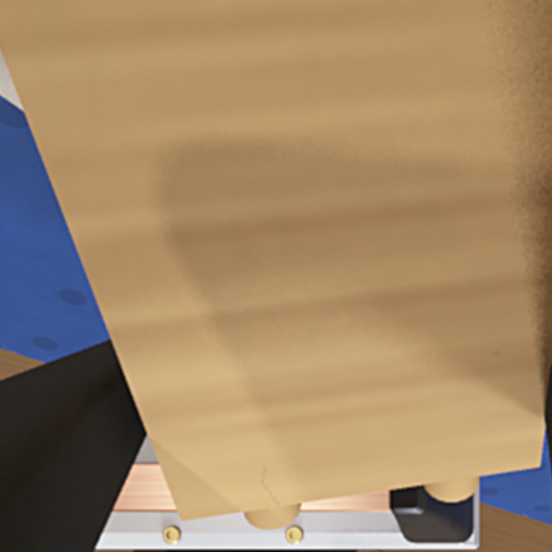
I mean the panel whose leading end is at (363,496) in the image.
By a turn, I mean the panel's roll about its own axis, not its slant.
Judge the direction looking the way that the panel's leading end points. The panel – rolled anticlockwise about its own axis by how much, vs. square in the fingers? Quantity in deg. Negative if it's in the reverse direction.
+11.7

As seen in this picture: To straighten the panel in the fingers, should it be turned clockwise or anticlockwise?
clockwise

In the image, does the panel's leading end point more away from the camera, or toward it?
away
